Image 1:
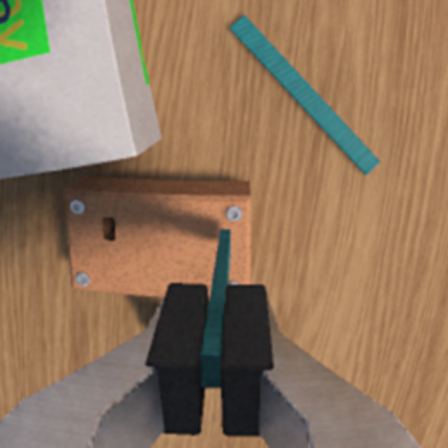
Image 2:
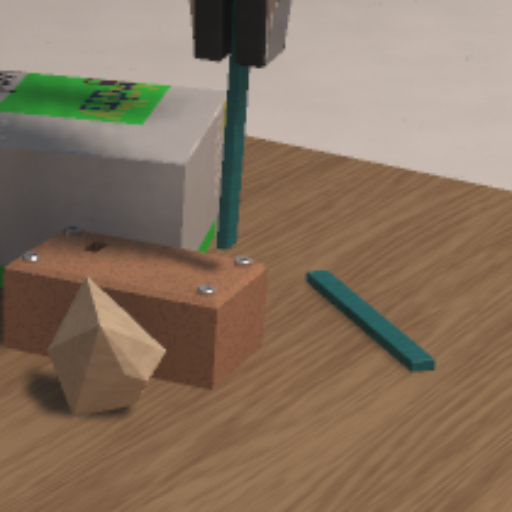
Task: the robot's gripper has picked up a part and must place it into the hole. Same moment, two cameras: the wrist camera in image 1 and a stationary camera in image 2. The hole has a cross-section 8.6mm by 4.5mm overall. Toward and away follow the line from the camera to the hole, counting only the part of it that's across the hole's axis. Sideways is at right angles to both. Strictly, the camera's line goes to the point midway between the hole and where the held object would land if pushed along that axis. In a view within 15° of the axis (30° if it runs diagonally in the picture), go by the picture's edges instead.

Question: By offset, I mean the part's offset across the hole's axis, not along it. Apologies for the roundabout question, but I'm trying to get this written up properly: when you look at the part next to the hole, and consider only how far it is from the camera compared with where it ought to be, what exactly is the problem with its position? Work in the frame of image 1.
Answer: It's too close to the camera
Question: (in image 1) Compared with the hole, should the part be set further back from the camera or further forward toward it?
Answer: Further back
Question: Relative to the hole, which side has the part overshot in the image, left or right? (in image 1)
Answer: Right
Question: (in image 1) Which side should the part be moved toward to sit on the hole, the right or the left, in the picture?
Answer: left
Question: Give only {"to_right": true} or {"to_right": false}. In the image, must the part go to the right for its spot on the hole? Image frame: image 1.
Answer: {"to_right": false}
